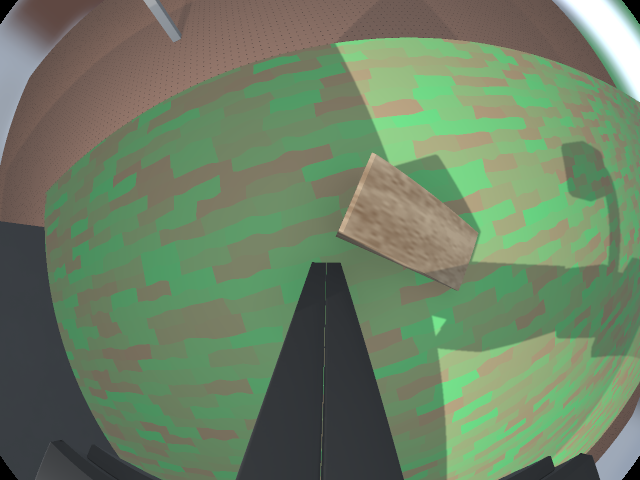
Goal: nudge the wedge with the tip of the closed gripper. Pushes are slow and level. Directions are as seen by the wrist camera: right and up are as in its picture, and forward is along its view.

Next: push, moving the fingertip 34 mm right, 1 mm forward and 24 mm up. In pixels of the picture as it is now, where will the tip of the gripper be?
(387, 227)

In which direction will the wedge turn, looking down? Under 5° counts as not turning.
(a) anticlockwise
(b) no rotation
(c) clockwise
c
